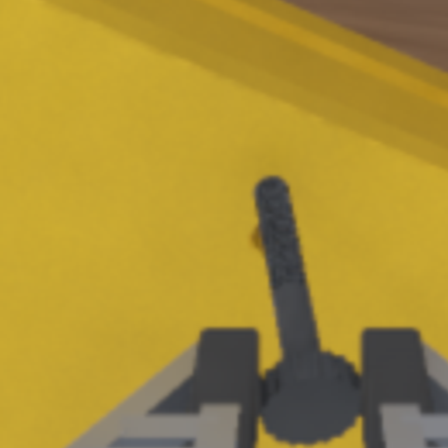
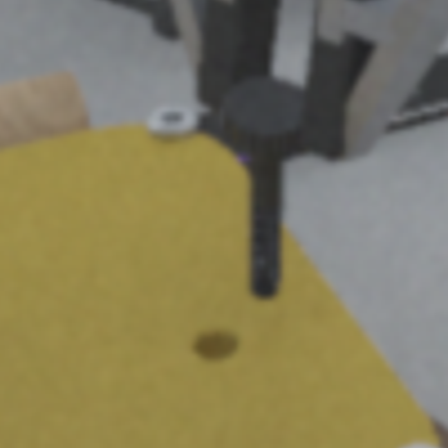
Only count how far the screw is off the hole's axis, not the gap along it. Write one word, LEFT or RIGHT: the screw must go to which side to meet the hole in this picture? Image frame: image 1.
RIGHT
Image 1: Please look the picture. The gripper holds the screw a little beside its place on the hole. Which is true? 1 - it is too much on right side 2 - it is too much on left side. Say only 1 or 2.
2
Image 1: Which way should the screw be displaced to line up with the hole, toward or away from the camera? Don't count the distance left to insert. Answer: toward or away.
away
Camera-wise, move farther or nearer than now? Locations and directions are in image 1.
Farther
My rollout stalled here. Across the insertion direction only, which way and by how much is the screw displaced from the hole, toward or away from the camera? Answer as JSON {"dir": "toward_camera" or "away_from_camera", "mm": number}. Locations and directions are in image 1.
{"dir": "toward_camera", "mm": 9}
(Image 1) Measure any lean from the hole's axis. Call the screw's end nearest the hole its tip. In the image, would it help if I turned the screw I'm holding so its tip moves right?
Yes
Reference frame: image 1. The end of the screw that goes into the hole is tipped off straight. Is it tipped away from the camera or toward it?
toward
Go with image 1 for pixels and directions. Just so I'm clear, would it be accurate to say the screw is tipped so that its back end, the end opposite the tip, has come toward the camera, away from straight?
No
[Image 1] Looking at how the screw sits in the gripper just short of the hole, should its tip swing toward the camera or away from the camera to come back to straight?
Its tip should swing 6° away from the camera.
